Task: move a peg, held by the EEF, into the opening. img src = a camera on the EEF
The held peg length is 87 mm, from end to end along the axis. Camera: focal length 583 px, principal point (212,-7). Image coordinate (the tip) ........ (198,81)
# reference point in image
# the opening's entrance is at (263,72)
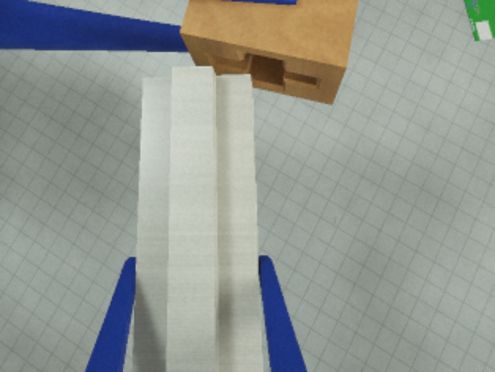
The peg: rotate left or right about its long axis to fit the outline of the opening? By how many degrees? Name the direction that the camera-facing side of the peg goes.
Left, 1 degree
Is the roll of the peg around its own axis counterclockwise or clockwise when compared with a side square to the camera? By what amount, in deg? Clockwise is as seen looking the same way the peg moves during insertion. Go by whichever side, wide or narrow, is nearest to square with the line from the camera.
Counterclockwise, 7 degrees
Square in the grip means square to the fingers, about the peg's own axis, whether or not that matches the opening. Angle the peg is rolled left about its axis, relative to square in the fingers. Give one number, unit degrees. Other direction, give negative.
6
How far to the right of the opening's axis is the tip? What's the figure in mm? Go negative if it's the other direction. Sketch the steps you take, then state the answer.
Tip at (198,81), opening at (263,72)
Gap along the axis ≈ 6.2 mm
Pushed straight in, it lands at (204,59)
Its miss has a component of 60.0 px left
Scale that way ≈ 3.71 px/mm
Offset = 60.0 / 3.71 = 16.2 mm
=> -16.2
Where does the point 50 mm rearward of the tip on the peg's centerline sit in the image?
(198,289)
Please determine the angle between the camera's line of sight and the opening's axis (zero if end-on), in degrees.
75 degrees
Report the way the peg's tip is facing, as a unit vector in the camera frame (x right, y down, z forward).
[-0.01, -0.92, 0.39]
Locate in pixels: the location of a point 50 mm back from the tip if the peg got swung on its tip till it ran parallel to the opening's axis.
(145,281)
